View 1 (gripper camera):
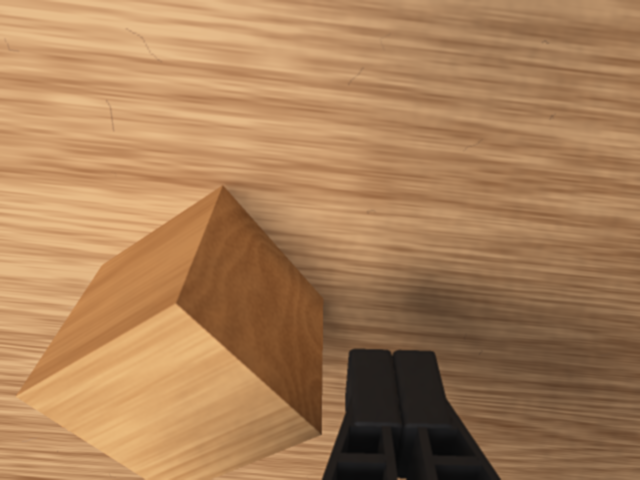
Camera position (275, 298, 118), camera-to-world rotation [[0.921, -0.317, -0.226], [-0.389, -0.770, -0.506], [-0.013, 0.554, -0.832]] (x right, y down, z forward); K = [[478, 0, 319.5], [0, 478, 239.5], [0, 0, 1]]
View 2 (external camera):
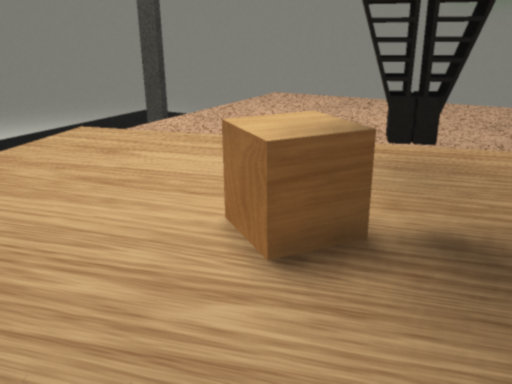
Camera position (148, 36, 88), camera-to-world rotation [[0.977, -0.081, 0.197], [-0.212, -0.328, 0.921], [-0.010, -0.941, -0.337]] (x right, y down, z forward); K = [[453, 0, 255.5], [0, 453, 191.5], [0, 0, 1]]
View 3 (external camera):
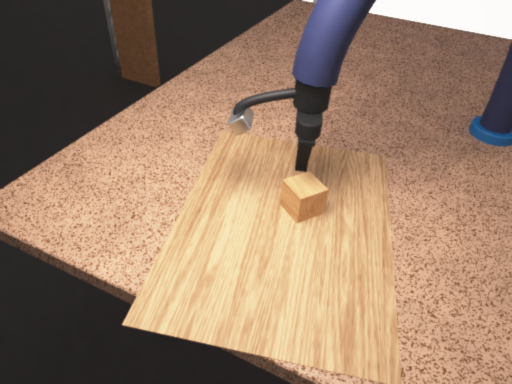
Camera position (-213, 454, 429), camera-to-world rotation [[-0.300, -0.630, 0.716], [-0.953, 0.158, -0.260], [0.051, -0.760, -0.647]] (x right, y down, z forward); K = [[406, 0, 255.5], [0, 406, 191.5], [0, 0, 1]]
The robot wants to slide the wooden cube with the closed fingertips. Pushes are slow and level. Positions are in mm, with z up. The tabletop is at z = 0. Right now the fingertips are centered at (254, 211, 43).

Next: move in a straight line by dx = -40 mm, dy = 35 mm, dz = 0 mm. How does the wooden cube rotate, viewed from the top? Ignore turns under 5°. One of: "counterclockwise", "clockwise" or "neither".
counterclockwise

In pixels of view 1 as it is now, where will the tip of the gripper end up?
(162, 321)

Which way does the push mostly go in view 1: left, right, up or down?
left

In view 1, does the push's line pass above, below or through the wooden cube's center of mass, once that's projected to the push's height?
Above it

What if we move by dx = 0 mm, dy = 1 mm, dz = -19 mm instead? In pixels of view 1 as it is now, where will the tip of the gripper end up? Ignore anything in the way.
(379, 319)

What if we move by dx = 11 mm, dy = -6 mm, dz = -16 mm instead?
(429, 331)
